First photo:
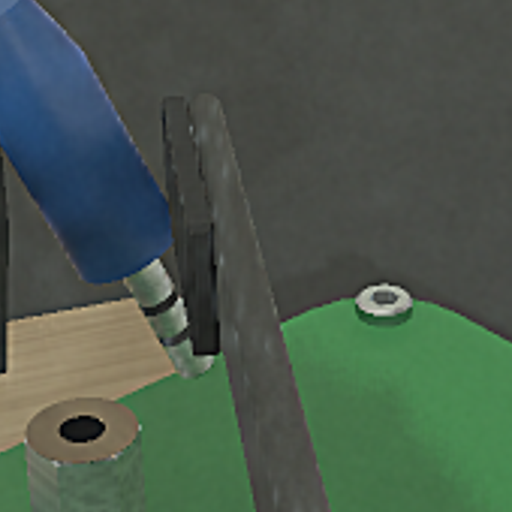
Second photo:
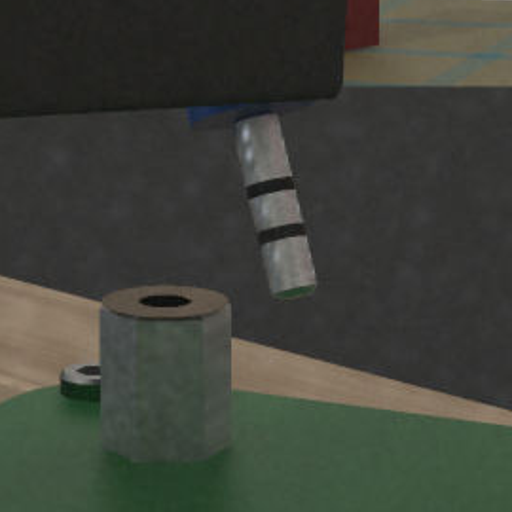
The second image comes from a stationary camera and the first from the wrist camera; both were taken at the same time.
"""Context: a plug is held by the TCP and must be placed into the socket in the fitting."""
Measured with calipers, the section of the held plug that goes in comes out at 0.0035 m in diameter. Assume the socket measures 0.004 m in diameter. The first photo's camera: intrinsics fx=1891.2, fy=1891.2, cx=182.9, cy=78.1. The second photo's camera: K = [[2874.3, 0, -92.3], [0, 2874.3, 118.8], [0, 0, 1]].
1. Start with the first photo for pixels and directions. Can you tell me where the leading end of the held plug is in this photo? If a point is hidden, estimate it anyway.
(198, 369)
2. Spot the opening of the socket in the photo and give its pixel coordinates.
(82, 429)
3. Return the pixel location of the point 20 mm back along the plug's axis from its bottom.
(95, 192)
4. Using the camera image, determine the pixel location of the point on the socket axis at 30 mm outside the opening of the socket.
(55, 114)
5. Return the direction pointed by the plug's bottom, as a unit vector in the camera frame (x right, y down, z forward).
[0.44, 0.80, 0.40]
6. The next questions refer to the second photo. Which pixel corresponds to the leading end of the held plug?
(296, 296)
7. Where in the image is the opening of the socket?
(165, 301)
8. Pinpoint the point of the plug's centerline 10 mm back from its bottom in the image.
(265, 165)
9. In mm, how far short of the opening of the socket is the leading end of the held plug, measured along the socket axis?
2.0 mm
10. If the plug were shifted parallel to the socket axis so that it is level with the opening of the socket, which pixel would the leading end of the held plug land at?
(296, 323)
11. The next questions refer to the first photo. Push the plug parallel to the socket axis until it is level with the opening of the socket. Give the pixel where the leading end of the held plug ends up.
(200, 388)
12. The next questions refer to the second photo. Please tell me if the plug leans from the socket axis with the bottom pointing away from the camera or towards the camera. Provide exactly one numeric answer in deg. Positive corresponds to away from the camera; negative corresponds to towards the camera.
-19.4
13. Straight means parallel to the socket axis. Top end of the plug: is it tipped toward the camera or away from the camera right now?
away
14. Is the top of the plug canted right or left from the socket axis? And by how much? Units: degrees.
12.7° left
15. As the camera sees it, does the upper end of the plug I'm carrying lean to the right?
No
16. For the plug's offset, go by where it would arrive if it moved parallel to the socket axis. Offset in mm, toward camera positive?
6.3 mm
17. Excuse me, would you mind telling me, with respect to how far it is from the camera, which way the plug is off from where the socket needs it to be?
Too near the camera
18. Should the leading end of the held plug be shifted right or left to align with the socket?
left
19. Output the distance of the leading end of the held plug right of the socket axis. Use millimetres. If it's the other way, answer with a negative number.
9.8
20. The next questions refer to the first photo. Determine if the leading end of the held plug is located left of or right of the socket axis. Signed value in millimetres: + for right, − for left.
10.5
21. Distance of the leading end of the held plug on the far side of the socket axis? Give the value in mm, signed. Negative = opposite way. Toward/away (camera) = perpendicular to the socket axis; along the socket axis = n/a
5.0
